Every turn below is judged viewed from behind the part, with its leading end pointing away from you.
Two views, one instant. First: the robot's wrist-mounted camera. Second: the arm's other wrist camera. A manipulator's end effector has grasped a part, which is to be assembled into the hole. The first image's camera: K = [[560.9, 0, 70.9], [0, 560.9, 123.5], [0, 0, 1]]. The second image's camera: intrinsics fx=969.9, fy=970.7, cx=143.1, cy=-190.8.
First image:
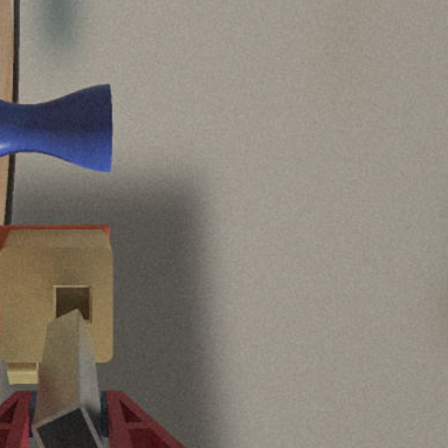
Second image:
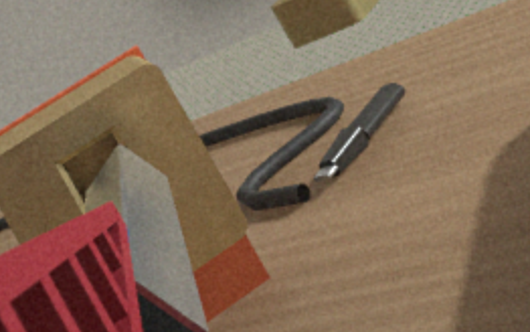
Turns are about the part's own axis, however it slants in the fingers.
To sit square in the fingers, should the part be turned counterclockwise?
No

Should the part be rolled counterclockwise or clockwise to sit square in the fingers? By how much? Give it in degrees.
25° clockwise
